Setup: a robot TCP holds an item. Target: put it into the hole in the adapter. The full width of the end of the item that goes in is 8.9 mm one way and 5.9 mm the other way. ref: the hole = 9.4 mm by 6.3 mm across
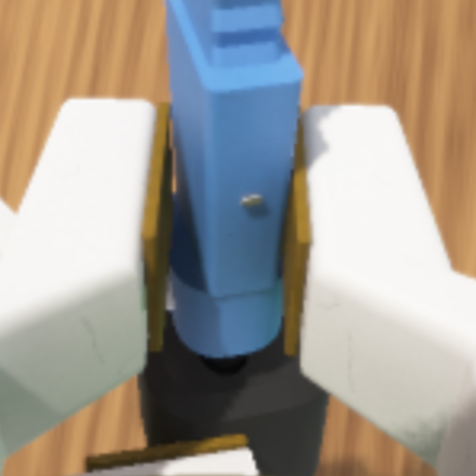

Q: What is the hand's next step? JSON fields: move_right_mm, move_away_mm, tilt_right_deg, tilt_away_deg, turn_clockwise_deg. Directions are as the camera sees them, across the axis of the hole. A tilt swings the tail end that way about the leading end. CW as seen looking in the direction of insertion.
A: {"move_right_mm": 0.0, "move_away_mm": -0.1, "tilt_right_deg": 0, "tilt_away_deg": 0, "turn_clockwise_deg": 0}

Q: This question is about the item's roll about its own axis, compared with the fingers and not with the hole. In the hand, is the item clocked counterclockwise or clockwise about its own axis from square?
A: Counterclockwise

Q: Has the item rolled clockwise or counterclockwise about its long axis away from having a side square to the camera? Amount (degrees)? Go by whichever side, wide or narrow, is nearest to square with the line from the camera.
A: Counterclockwise, 15°

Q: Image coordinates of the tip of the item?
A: x=221, y=338

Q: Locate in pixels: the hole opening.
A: x=221, y=344

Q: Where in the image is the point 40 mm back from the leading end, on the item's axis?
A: x=228, y=54

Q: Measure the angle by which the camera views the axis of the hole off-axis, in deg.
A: 38°

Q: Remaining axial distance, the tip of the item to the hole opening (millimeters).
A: 1.1 mm

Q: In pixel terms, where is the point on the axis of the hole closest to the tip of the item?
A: x=221, y=338

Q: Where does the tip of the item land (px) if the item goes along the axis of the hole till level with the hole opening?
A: x=221, y=343
